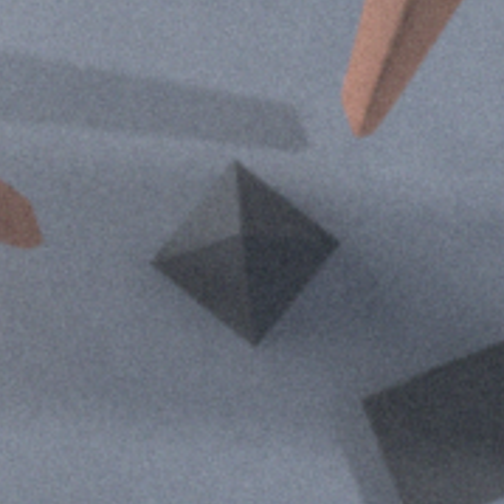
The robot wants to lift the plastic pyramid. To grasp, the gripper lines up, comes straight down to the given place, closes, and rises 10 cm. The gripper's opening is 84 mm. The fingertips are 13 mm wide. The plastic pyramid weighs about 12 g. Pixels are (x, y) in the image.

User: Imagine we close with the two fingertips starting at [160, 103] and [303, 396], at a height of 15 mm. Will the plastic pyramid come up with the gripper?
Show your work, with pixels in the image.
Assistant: Way in: clear.
The fingers overlap it by 11 mm from their tips.
They meet a corner or a slope.
That's too steep for friction to hold.
Answer: No.
